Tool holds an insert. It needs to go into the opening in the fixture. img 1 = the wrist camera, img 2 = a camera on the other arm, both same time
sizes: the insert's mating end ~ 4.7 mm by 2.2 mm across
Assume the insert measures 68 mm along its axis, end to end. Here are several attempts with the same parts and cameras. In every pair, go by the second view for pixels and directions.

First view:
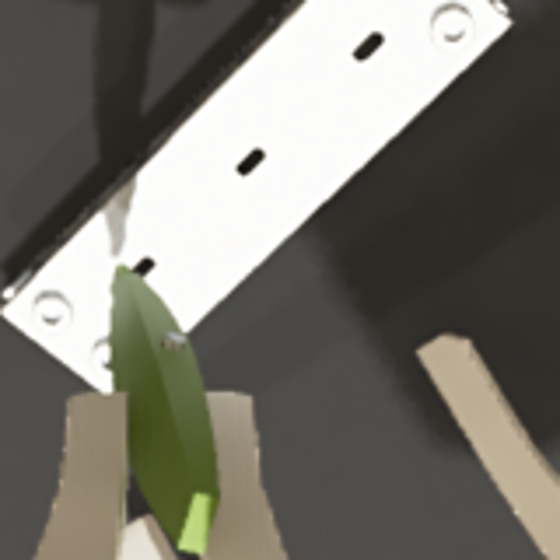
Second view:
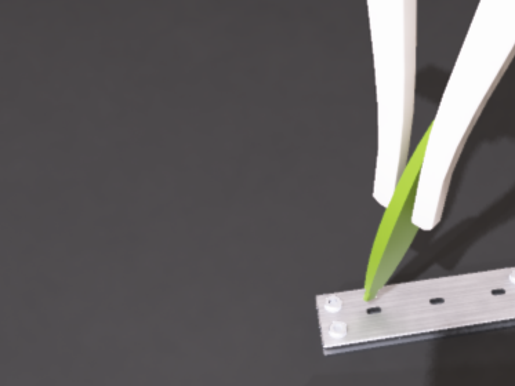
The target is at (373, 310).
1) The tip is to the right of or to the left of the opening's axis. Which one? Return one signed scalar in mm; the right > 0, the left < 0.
-1.7
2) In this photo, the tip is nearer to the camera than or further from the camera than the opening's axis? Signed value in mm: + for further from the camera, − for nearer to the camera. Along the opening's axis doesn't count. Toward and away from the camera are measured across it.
2.2
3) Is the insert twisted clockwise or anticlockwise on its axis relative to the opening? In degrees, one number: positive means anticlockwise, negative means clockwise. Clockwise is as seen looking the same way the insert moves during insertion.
24.4
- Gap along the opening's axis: 4.1 mm

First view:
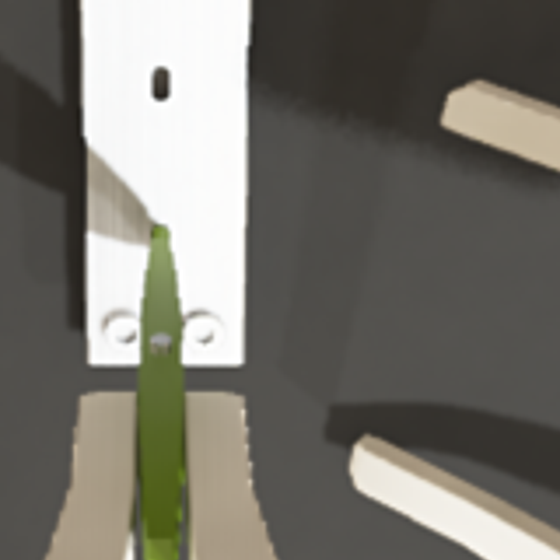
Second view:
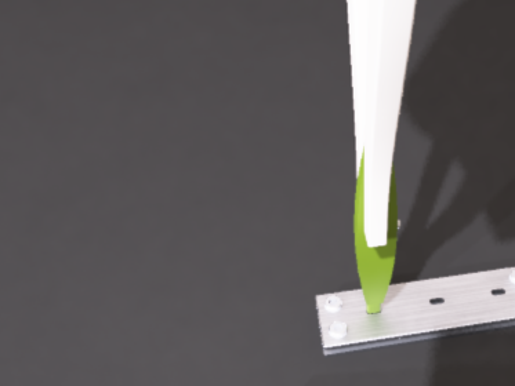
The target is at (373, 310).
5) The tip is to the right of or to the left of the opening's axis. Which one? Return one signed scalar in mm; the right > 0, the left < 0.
0.0
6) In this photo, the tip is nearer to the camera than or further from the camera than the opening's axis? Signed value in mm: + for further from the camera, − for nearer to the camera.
0.0
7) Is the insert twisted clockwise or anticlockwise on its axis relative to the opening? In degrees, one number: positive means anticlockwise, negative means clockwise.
0.0
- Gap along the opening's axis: 0.1 mm

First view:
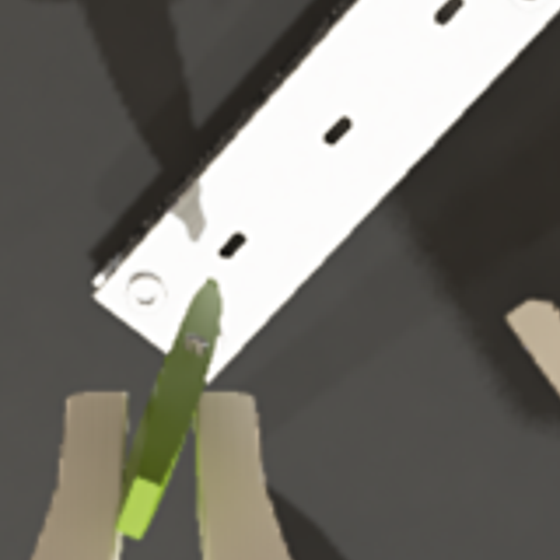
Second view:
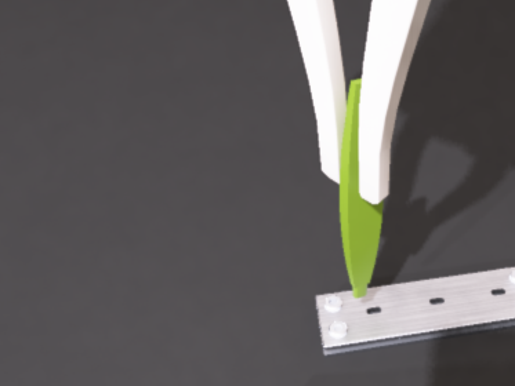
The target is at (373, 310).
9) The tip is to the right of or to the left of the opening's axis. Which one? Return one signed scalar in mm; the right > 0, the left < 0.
-4.5
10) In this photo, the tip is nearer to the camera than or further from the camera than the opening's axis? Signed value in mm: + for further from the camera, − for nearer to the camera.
-0.2
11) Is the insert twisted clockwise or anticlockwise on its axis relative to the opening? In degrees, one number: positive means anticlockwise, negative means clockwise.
19.7
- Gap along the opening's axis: 8.8 mm

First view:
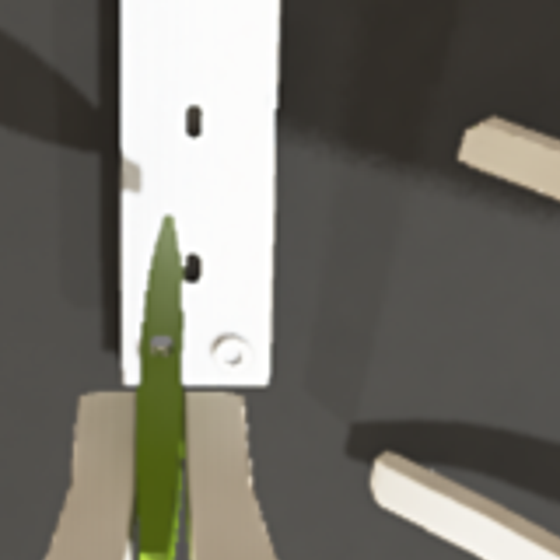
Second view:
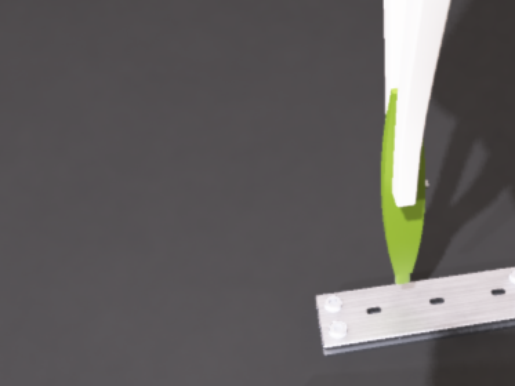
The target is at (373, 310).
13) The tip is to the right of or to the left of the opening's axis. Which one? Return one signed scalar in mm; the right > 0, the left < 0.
8.9
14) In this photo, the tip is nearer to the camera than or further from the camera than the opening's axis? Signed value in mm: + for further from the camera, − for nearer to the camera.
5.8
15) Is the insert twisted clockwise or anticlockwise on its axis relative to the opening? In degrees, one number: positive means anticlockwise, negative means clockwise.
0.0
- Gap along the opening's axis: 9.1 mm
